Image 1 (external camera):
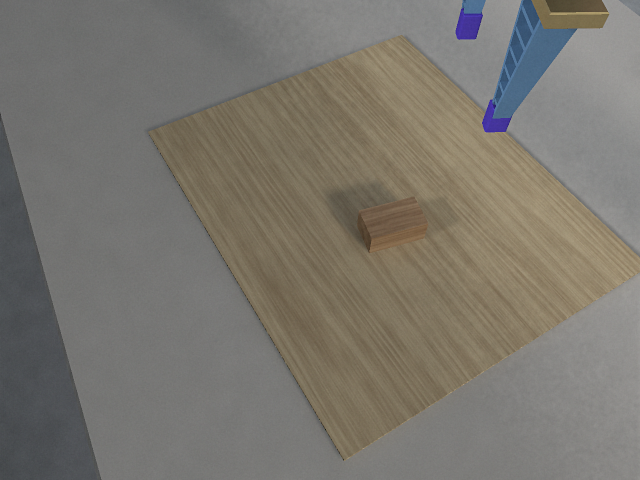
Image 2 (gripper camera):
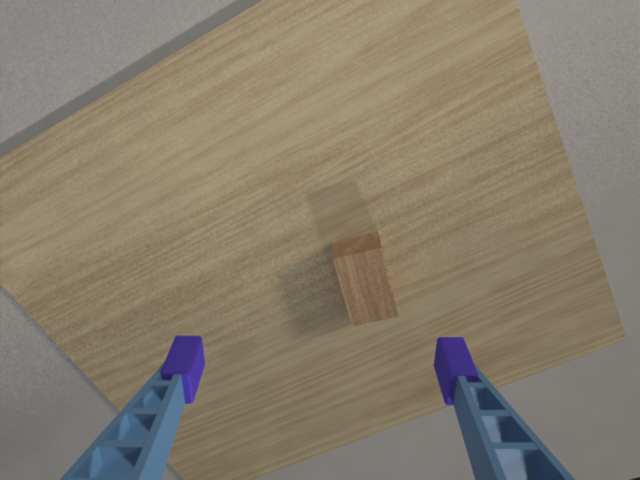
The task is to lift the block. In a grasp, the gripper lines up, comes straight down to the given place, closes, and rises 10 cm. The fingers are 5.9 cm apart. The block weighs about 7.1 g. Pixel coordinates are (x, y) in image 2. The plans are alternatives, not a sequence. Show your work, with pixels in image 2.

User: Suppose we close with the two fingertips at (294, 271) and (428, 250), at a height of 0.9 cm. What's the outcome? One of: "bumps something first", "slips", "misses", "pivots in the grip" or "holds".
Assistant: Way in: clear.
The fingers overlap it by 0.6 cm from their tips.
Width at the pads: 2.1 cm
Once gripped, the pads press on it head-on.
Weight: about 7.1 g
Center of mass: (365, 279), 1.0 cm horizontally from the middle of where it's gripped
The pads can hold that.
Answer: holds

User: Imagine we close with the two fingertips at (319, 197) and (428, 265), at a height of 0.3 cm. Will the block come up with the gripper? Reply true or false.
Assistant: Way in: clear.
The fingers overlap it by 1.2 cm from their tips.
They meet a corner or a slope.
That's too steep for friction to hold.
Answer: false

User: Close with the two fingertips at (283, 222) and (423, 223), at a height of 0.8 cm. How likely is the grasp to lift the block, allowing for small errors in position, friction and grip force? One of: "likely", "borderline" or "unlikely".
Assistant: Way in: clear.
Between the pads: nothing. They close 0.4 cm to the side of it.
Answer: unlikely

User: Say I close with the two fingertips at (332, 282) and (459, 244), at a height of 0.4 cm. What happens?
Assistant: Way in: clear.
The fingers overlap it by 1.2 cm from their tips.
Width at the pads: 2.0 cm
Once gripped, the pads press on it head-on.
Weight: about 7.1 g
Center of mass: (365, 279), 0.1 cm horizontally from the middle of where it's gripped
The pads can hold that.
Answer: It's held firmly, and lifts cleanly.

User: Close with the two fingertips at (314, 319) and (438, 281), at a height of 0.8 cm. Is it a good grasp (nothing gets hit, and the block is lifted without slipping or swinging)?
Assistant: Way in: clear.
The fingers overlap it by 0.8 cm from their tips.
Width at the pads: 2.1 cm
Once gripped, the pads press on it head-on.
Weight: about 7.1 g
Center of mass: (365, 279), 1.3 cm horizontally from the middle of where it's gripped
The pads can hold that.
Answer: Yes
